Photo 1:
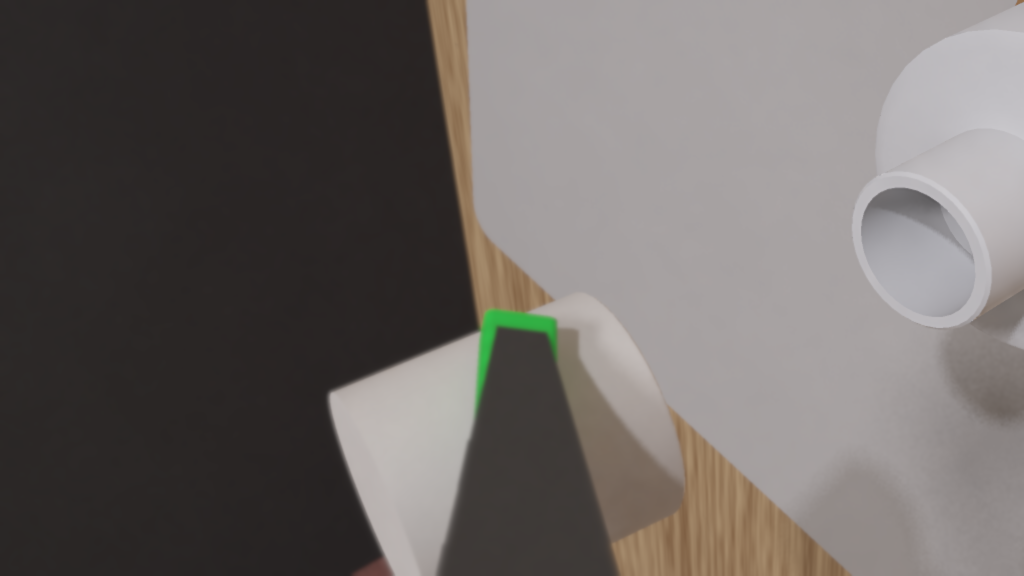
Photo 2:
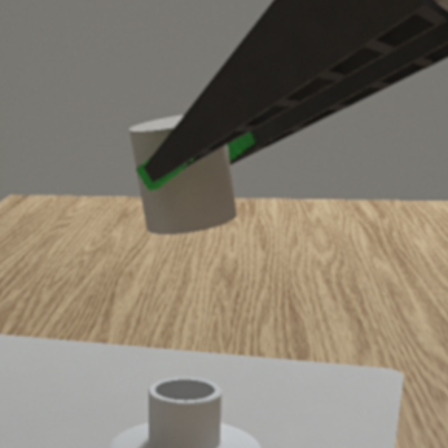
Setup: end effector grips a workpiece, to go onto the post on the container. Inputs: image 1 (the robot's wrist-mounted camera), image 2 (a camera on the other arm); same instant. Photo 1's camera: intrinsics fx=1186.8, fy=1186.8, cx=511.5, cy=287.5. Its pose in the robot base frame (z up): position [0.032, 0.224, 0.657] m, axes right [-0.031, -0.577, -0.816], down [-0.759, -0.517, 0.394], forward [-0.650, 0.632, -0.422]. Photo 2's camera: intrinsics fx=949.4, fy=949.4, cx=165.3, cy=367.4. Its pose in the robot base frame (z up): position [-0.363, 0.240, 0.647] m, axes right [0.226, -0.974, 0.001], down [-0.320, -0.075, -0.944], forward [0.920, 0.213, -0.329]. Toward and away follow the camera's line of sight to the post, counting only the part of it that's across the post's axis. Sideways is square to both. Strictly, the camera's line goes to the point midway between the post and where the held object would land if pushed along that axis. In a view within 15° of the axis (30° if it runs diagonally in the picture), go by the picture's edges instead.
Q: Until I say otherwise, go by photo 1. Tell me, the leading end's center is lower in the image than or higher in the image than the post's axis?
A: Higher
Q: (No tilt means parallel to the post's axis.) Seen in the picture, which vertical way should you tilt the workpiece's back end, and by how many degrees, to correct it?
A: Down, 5°
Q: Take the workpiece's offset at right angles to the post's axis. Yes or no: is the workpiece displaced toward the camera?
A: Yes
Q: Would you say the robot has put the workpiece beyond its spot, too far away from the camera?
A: No
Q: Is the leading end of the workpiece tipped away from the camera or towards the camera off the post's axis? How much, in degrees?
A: Towards, 8°
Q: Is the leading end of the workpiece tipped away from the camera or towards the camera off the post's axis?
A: Towards
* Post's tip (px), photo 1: (915, 253)
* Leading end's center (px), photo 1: (621, 402)
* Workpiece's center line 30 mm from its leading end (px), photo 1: (390, 505)
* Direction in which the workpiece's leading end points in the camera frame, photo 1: [0.89, -0.36, 0.28]
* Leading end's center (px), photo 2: (191, 222)
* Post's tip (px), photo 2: (185, 389)
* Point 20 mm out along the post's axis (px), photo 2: (185, 331)
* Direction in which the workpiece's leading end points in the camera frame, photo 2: [0.16, 0.92, 0.35]
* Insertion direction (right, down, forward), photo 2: [0.00, 0.94, 0.33]
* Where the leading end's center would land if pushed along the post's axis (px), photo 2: (190, 385)
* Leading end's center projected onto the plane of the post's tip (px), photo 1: (926, 232)
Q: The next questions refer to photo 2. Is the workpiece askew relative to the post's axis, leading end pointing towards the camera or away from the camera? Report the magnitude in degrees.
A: Away, 2°
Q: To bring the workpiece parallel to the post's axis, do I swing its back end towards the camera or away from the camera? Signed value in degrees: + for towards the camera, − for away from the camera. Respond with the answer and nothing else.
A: -2
